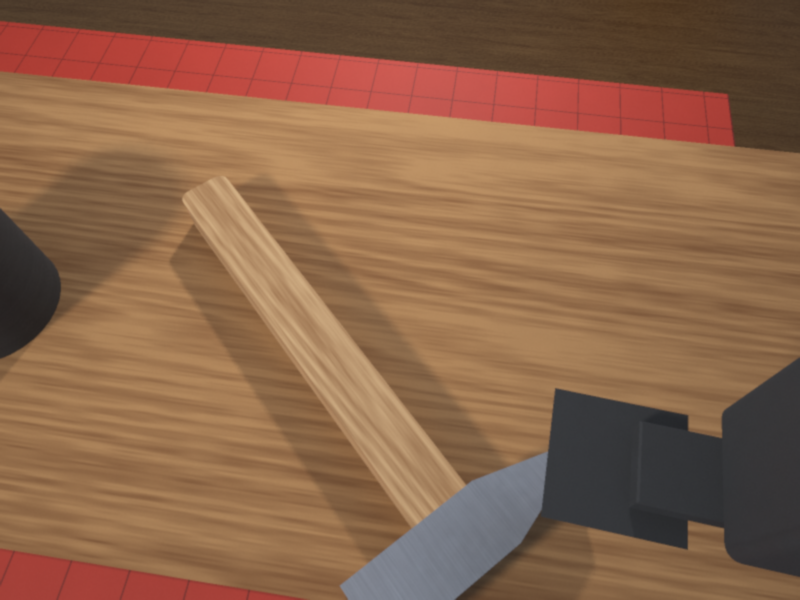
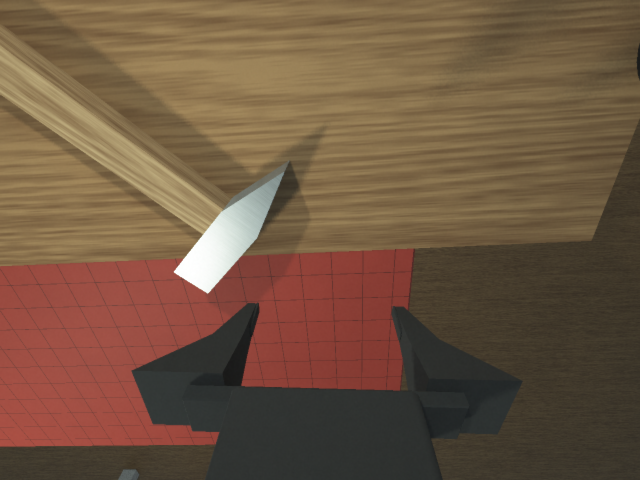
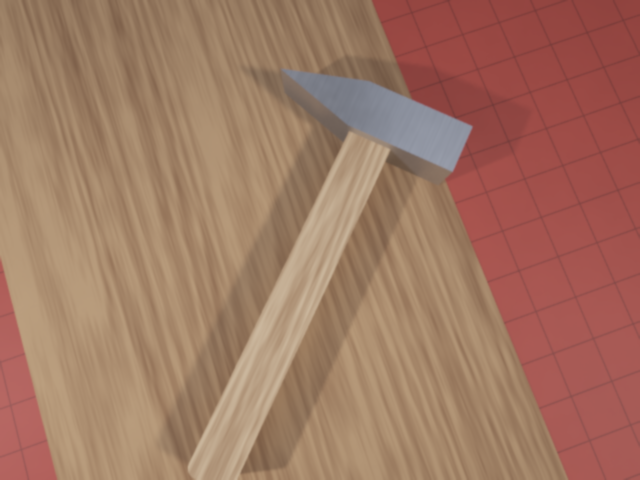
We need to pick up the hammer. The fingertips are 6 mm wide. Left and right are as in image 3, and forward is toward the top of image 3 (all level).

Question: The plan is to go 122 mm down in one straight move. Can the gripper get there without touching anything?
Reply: No.
